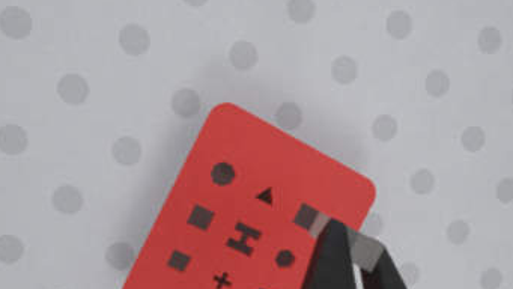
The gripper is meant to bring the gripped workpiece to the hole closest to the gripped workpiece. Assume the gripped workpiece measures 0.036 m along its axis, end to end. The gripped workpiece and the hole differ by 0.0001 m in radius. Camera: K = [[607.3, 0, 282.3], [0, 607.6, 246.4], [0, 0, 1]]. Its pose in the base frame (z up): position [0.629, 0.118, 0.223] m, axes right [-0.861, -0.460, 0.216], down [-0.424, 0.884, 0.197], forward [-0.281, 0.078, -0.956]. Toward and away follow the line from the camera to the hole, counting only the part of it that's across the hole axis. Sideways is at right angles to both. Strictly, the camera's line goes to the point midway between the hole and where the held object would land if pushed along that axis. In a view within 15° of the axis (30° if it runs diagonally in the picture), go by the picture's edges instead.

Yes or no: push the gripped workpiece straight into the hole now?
Yes. It's lined up and straight, so slide it straight in.
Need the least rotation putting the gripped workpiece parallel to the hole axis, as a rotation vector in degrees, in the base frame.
[0, 0, 0]
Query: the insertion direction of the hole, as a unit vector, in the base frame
[0.00, 0.00, -1.00]
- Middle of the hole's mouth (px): (307, 217)
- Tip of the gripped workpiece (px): (324, 228)
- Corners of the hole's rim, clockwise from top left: (302, 202), (322, 212), (311, 232), (291, 222)
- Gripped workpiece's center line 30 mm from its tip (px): (357, 247)
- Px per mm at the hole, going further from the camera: 2.8
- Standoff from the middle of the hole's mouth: 21 mm
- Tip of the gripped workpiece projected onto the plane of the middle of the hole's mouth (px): (306, 217)
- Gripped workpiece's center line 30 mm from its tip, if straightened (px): (357, 247)
